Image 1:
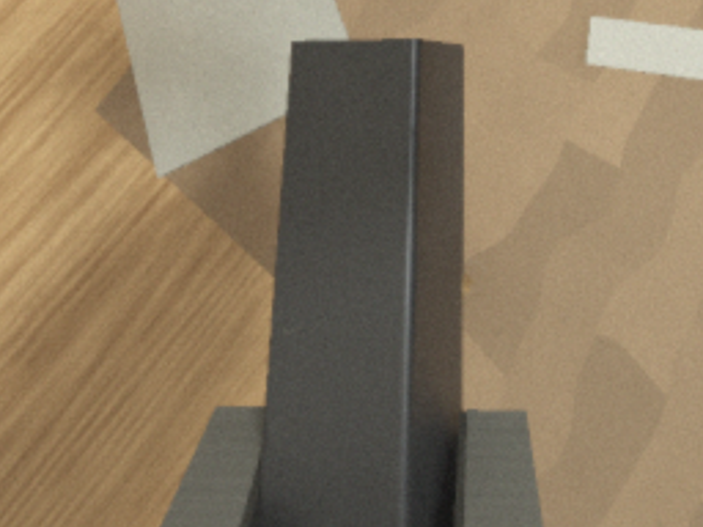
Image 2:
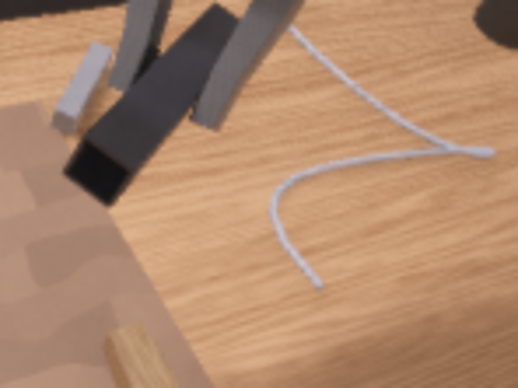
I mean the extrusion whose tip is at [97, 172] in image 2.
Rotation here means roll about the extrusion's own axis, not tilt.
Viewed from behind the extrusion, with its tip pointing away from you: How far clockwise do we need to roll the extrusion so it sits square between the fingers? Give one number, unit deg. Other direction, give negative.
16.6

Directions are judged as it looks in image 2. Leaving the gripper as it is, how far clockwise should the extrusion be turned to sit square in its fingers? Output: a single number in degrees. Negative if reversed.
-16.6

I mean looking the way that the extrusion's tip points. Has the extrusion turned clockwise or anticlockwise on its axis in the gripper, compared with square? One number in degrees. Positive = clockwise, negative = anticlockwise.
-16.6
